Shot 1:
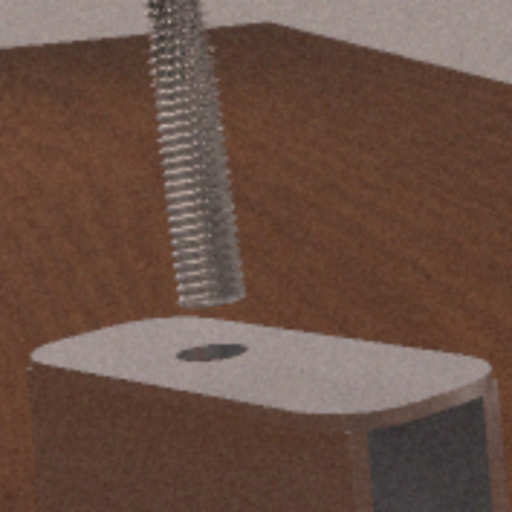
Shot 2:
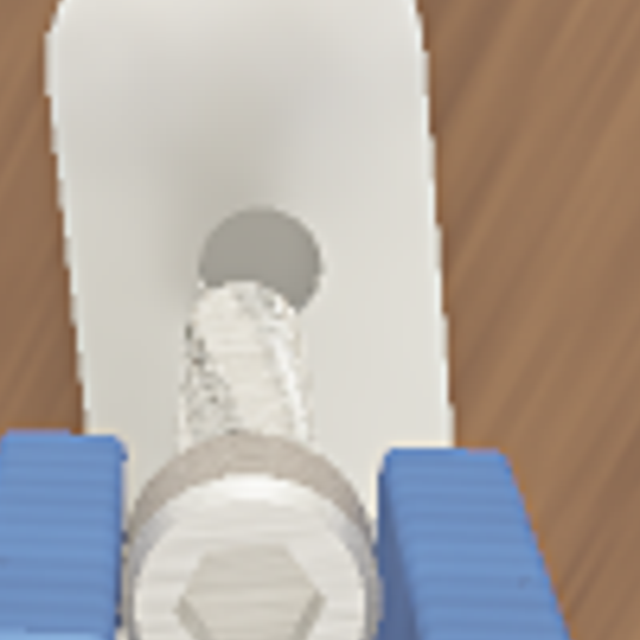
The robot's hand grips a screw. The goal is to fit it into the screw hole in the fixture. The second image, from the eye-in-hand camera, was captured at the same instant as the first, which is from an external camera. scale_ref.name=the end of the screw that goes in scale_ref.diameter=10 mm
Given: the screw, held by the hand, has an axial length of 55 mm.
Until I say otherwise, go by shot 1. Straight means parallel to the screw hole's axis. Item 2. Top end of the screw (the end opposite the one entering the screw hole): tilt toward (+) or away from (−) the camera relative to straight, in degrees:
-2°
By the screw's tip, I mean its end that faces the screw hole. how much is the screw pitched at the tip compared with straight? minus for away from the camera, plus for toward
+2°
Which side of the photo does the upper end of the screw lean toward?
The left.
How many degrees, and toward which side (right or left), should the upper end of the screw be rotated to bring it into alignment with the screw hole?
2° to the right
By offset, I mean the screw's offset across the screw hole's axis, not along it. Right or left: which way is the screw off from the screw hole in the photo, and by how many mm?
Right, 0.7 mm
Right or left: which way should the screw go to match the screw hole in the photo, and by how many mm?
Left, 0.7 mm
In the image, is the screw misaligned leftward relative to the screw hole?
No
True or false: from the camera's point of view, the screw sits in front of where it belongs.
True
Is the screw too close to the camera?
Yes.
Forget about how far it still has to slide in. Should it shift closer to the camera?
No
